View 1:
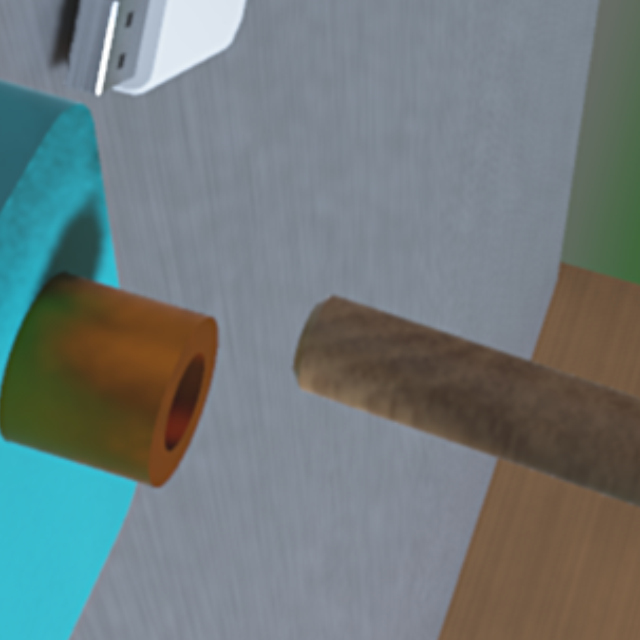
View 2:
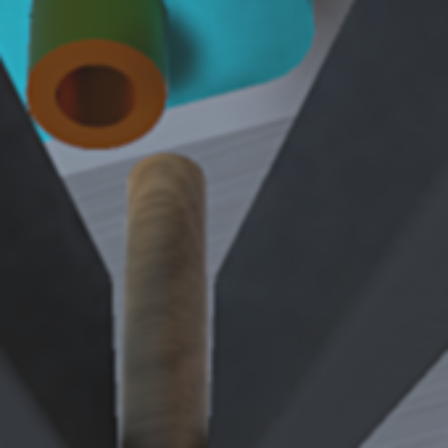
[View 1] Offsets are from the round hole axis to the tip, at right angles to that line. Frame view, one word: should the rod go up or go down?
down
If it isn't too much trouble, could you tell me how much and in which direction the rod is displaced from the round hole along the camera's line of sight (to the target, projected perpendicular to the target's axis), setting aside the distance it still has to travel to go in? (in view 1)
2.0 mm toward the camera
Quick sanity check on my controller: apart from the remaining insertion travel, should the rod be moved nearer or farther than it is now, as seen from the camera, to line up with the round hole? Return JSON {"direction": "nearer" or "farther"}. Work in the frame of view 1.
{"direction": "farther"}
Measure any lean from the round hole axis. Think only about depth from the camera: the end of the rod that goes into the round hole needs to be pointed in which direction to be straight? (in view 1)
Toward the camera
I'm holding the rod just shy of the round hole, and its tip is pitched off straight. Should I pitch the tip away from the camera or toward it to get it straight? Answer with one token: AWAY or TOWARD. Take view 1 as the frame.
TOWARD
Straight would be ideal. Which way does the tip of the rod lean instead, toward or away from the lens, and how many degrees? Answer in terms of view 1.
Away from the lens, 2°
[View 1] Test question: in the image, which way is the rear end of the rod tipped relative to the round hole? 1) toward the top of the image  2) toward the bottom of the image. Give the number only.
2
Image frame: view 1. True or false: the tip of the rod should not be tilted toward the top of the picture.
True
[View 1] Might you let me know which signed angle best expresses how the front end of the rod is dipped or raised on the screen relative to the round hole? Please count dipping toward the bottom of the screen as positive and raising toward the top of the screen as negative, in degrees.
-2°
